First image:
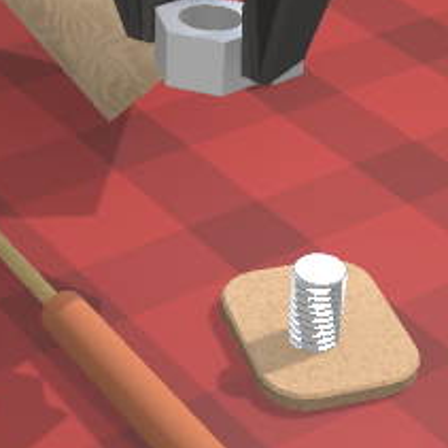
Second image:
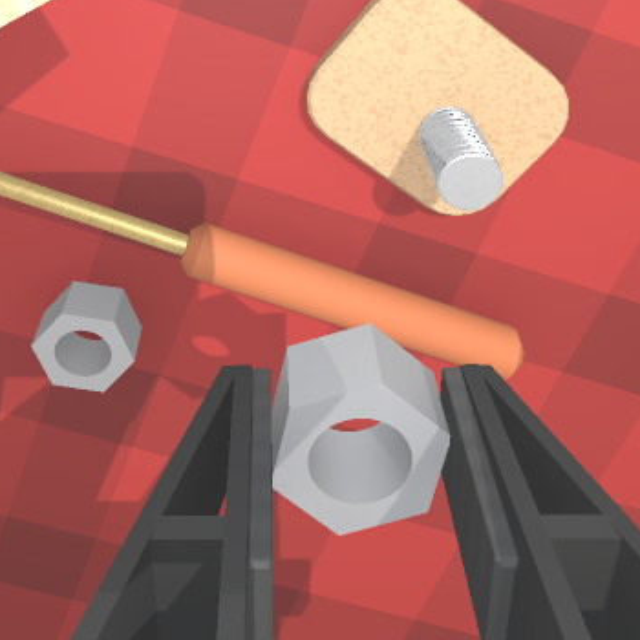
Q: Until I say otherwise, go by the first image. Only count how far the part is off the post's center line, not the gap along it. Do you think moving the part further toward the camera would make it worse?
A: No
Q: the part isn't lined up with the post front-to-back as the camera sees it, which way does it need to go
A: forward, toward the camera
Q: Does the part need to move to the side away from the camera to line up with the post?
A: No
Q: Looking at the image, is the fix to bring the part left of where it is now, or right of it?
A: The fix is to bring it right.
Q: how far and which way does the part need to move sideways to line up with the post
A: 20.7 mm right
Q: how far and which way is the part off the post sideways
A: 20.7 mm left
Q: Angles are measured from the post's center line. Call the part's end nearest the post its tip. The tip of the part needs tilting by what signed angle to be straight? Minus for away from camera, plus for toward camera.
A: -3.0°
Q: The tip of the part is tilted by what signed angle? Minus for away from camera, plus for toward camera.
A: +3.0°
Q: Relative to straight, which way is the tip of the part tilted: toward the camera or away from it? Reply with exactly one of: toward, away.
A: toward
